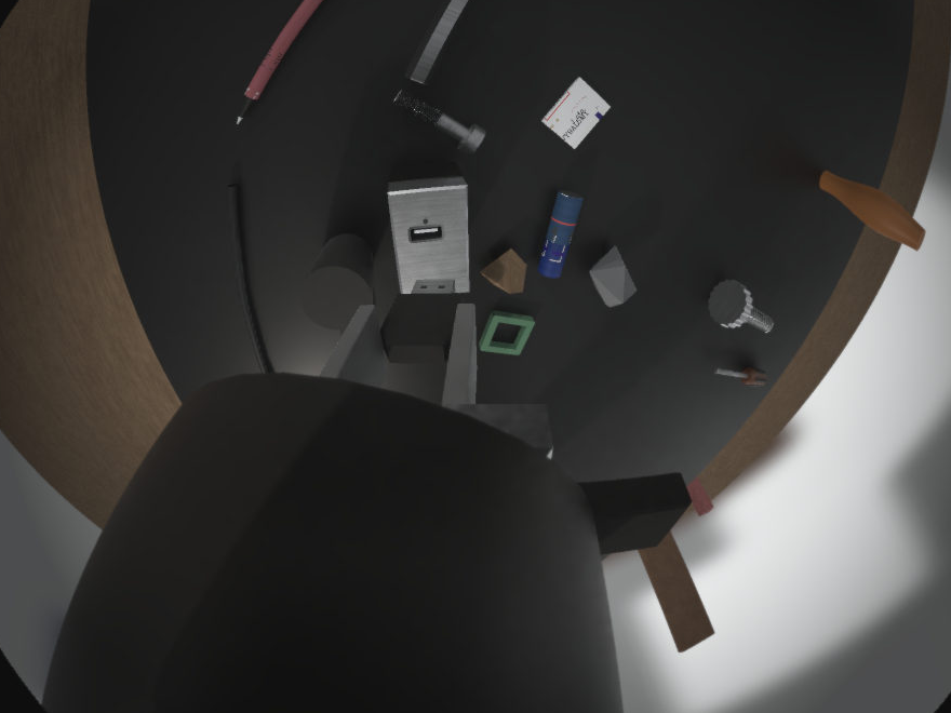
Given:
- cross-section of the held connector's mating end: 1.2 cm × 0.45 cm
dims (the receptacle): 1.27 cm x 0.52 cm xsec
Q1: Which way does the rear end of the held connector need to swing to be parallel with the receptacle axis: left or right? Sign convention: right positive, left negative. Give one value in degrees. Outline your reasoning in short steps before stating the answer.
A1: Leading end at (435, 285)
30 mm back along its center line: (419, 340)
If it were straight, that would be at (446, 348)
The difference has a component of 24.6 px left
At about 4.14 px/mm, that's 24.6 / 4.14 = 5.9 mm
Its rear end leans asin(5.9 / 30) = 11° that way, so its leading end points right
=> 11

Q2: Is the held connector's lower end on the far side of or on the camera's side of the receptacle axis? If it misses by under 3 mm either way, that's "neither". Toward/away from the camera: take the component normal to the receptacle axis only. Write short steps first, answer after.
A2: Leading end at (435, 285), receptacle at (426, 233)
Gap along the axis ≈ 41.7 mm
Pushed straight in, it lands at (428, 233)
Its miss has a component of 0.5 px away from the camera
Scale that way ≈ 2.23 px/mm
Offset = 0.5 / 2.23 = 0.2 mm
=> neither

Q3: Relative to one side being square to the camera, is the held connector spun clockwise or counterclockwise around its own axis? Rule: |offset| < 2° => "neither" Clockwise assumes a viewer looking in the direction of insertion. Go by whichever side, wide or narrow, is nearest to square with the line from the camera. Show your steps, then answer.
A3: Across its leading end, its midline runs from (416, 285) to (455, 285)
Square to the camera, that would run from (417, 280) to (454, 291)
So it's rolled about 20° counterclockwise
=> Counterclockwise

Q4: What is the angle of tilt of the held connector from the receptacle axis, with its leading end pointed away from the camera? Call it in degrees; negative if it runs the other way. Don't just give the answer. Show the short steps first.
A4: Leading end at (435, 285)
30 mm back along its center line: (419, 340)
If it were straight, that would be at (446, 348)
The difference has a component of 10.9 px towards the camera
At about 3.17 px/mm, that's 10.9 / 3.17 = 3.4 mm
Its rear end leans asin(3.4 / 30) = 7° that way, so its leading end points away from the camera
=> 7
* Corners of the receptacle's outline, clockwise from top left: (410, 229), (441, 226), (442, 237), (411, 241)
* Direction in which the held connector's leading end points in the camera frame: [0.00, -0.56, 0.83]
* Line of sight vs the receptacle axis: 23°
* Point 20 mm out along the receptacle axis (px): (429, 254)
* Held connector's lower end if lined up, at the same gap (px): (433, 285)
